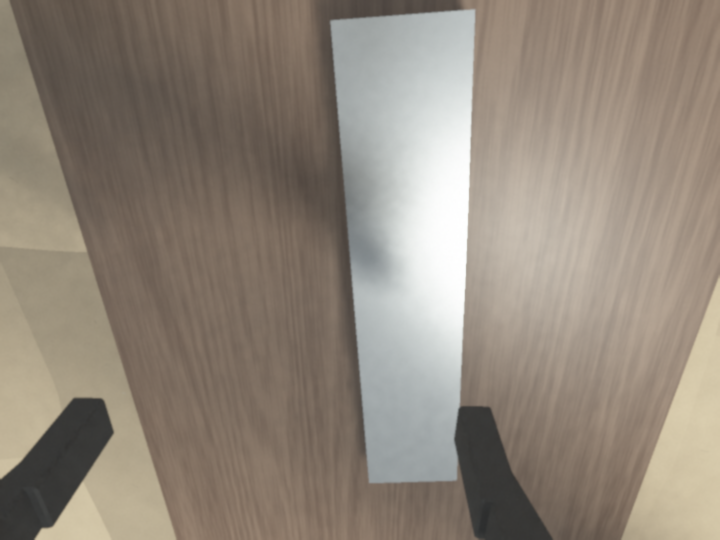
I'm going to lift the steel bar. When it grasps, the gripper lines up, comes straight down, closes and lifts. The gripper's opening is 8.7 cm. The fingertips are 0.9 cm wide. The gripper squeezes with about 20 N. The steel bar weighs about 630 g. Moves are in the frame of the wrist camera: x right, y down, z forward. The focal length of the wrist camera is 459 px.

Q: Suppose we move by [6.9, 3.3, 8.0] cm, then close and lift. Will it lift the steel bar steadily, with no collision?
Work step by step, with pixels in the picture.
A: Open fingertips: [374, 433] and [579, 438]
Their height above the table: 0.4 cm
Way in: a finger hits the steel bar at [371, 457].
Answer: No.

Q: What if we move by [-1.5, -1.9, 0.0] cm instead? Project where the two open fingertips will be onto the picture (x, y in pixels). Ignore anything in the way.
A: [49, 340] and [394, 347]

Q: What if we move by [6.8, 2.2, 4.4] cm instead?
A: [375, 439] and [627, 445]

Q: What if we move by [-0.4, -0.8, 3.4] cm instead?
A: [154, 358] and [422, 363]

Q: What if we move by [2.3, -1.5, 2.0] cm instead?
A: [223, 345] and [518, 351]
